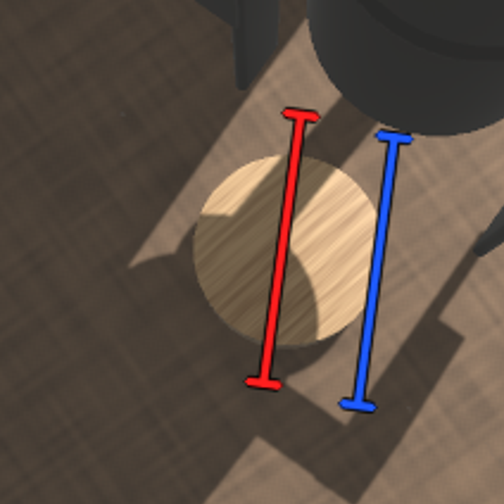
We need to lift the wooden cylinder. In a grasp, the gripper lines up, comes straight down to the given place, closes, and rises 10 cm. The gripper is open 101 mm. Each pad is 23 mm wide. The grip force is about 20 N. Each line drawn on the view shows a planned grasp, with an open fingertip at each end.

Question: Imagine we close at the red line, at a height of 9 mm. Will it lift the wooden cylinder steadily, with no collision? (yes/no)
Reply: yes
